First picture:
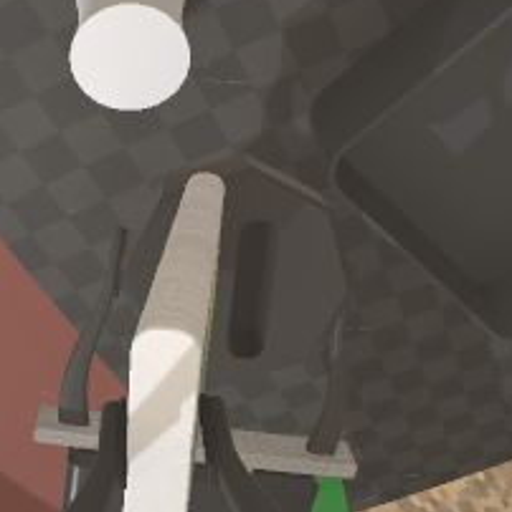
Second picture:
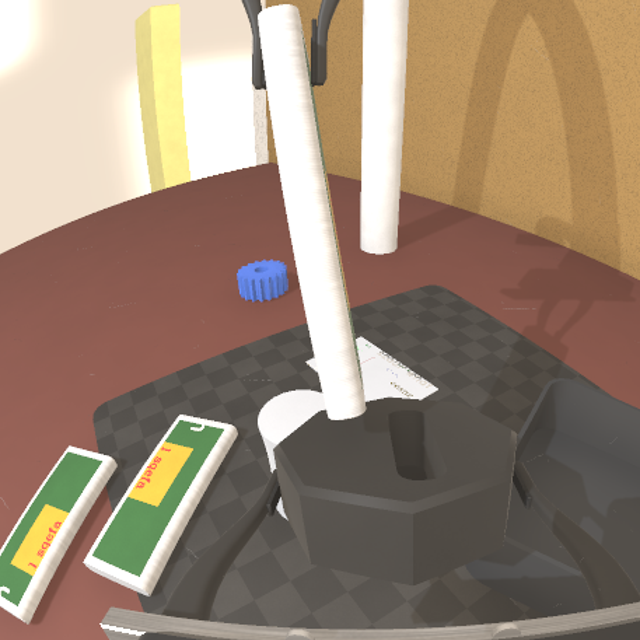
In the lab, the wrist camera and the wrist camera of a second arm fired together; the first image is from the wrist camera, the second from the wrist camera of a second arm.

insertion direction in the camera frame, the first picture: [-0.02, -0.39, 0.92]
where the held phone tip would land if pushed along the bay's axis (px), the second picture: (349, 421)
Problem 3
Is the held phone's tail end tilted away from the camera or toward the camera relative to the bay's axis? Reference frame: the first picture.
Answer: toward
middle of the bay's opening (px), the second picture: (413, 439)
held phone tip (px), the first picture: (200, 246)
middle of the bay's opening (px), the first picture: (252, 291)
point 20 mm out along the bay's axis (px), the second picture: (412, 373)
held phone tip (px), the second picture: (347, 392)
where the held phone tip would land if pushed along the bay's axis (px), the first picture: (198, 237)
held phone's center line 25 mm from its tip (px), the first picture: (195, 274)
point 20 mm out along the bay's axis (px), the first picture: (261, 315)
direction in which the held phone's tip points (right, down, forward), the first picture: [0.11, -0.38, 0.92]
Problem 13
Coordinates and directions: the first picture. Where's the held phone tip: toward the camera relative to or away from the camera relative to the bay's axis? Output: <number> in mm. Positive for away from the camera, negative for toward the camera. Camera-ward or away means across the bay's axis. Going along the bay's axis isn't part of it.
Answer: -22.6
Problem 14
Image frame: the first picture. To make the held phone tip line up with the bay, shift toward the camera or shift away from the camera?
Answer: away
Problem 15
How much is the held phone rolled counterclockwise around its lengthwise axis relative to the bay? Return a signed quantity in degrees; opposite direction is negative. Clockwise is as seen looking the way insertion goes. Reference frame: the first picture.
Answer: 1
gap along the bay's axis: 9.9 mm
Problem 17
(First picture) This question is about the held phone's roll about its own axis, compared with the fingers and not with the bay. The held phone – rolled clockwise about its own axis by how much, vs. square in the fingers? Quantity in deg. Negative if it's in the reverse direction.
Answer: 6
